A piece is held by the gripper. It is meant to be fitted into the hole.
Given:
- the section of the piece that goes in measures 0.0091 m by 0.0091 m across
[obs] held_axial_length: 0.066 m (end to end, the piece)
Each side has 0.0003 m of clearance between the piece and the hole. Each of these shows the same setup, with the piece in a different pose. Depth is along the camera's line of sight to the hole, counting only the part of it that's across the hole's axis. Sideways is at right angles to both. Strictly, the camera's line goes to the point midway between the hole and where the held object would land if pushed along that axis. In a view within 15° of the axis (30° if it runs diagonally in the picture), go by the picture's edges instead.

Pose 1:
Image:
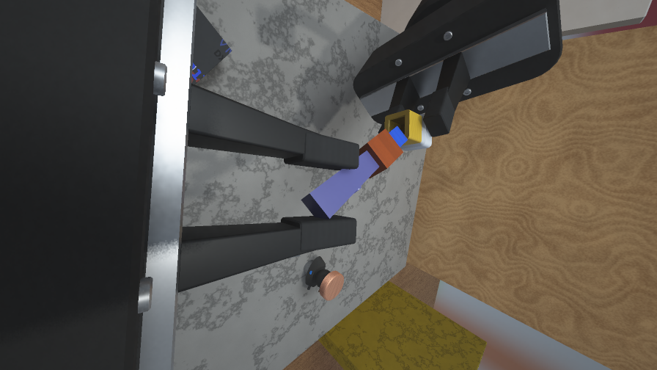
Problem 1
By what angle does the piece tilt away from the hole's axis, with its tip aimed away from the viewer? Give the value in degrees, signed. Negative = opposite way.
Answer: 19.9
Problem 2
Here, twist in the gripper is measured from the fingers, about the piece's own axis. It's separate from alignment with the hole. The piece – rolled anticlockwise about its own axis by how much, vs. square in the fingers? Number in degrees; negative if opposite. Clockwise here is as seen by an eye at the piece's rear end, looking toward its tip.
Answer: 22.9
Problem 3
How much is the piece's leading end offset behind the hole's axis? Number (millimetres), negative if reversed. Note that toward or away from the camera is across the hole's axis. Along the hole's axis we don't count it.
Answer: -5

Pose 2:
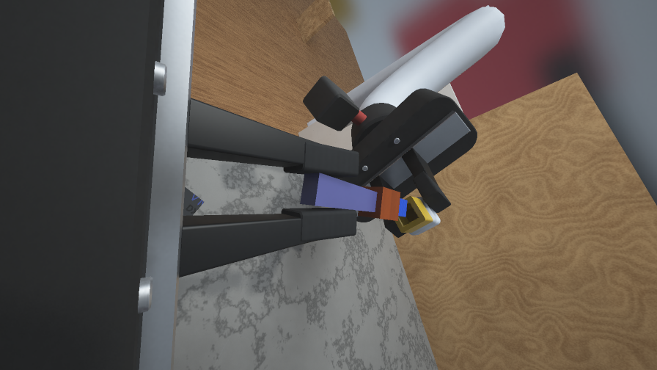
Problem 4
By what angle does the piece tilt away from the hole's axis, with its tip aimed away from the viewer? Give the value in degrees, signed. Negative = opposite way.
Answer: -3.2
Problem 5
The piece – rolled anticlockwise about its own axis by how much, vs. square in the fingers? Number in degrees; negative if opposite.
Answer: -0.1
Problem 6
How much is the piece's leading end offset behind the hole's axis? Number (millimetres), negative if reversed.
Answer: 3

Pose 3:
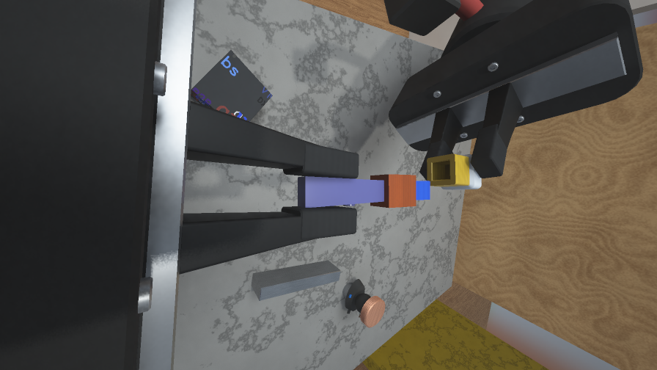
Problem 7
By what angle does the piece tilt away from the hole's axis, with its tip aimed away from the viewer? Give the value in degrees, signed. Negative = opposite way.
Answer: -2.5
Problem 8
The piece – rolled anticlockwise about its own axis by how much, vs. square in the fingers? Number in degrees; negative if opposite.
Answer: -0.1
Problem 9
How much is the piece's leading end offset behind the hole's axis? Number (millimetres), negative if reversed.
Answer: 1

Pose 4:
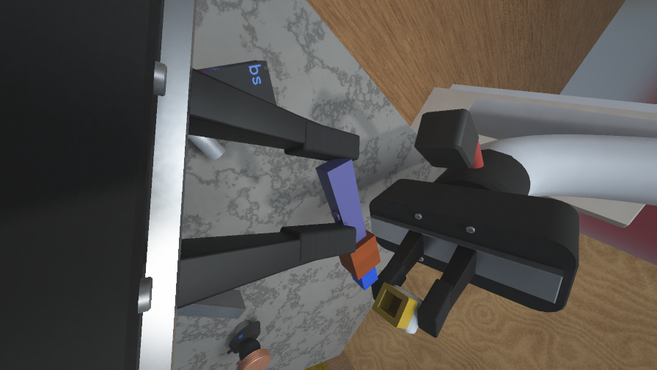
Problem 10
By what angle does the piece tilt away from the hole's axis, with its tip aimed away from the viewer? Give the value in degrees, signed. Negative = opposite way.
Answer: 8.4
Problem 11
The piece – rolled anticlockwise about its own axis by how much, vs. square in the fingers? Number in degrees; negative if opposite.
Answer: -27.6
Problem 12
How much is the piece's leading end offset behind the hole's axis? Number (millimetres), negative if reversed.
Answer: 7

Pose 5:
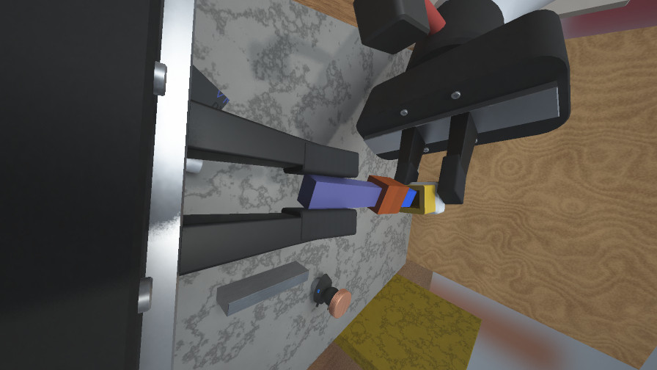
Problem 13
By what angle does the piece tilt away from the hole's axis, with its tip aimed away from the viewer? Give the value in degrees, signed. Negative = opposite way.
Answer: -1.0
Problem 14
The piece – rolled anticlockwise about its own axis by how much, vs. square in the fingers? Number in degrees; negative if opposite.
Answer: -24.2

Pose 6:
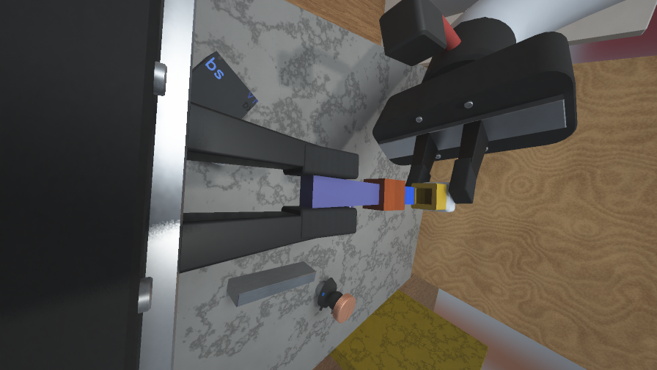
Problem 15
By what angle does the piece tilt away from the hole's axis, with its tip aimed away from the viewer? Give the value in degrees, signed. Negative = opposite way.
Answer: 0.0
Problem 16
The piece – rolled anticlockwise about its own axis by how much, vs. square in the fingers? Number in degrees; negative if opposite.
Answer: 0.0
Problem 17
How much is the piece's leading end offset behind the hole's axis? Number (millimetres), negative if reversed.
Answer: 0

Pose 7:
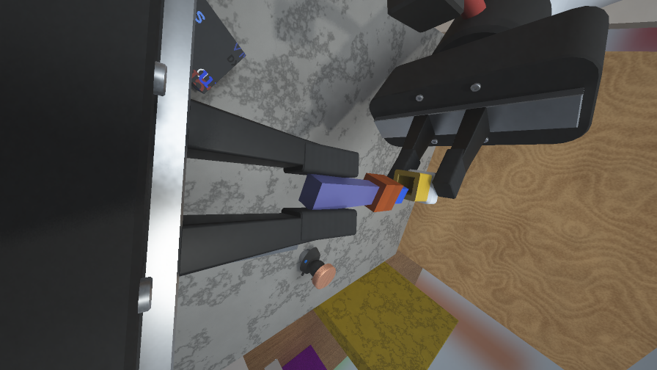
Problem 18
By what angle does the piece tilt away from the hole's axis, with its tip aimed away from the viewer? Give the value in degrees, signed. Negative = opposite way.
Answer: 6.3
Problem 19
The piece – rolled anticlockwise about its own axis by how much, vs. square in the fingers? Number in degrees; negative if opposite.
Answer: -26.9
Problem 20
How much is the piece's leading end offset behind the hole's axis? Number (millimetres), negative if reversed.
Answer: 3

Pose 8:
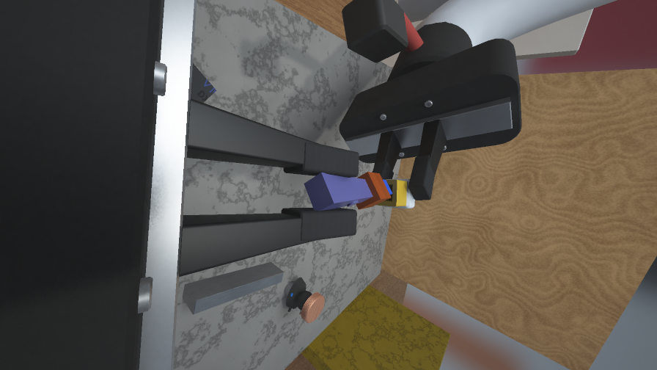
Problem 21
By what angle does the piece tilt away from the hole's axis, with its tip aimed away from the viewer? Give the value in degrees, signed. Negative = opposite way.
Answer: 11.4
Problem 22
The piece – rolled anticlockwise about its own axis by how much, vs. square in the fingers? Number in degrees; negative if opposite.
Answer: 27.4
